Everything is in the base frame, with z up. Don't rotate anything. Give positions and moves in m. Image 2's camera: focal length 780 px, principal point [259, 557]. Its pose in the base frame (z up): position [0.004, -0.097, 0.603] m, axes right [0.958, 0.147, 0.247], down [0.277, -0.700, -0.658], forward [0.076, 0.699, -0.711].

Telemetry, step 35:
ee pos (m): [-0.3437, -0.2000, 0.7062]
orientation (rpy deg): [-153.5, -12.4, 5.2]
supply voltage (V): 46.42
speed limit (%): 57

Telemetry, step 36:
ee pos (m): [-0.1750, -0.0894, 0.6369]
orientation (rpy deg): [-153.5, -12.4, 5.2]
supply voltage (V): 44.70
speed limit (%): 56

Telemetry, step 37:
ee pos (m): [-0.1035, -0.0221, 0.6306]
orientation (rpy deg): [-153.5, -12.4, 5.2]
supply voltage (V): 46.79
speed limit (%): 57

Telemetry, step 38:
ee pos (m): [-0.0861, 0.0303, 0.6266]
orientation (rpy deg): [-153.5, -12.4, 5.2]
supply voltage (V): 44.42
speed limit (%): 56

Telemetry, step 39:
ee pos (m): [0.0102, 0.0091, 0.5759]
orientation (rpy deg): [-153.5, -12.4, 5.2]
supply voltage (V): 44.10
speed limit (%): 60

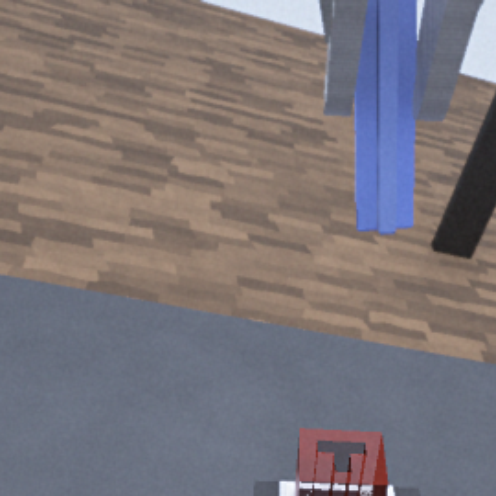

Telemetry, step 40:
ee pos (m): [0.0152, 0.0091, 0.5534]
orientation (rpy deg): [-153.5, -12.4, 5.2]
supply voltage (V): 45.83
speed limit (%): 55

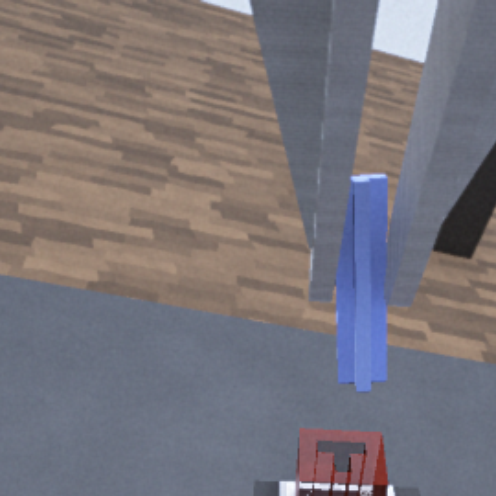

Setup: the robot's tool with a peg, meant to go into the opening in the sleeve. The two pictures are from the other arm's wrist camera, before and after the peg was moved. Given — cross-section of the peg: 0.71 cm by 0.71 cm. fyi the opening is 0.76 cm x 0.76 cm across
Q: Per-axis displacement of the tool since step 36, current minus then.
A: [0.1902, 0.0985, -0.0835]
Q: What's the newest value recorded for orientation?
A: [-153.5, -12.4, 5.2]
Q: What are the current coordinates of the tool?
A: [0.0152, 0.0091, 0.5534]
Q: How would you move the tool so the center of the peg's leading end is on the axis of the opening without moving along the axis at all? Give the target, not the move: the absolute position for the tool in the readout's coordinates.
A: [0.0136, 0.0050, 0.5531]
